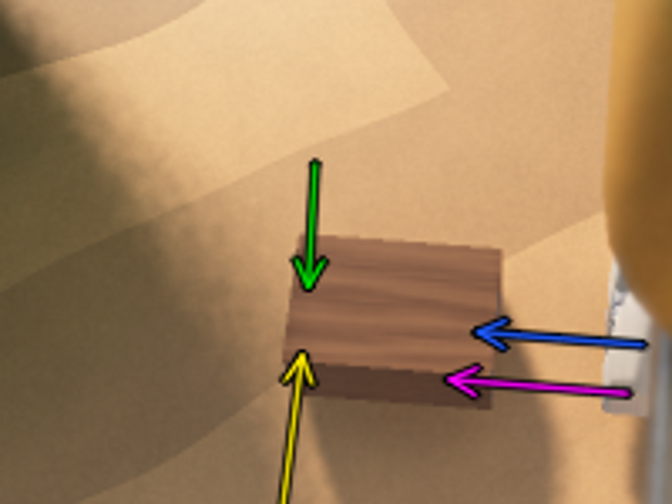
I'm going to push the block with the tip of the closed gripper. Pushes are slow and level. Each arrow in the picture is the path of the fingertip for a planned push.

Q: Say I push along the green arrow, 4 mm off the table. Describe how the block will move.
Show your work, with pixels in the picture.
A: The push goes from (315, 163) to (308, 287).
In the picture, it goes mostly down.
The center of mass is at (398, 324). Projected to the push's height, it's at (401, 334).
The push's line passes left of the center of mass.
Pushing down, left of the center of mass, turns it counterclockwise.
Answer: It slides, and turns counterclockwise by about 35° (seen from above).
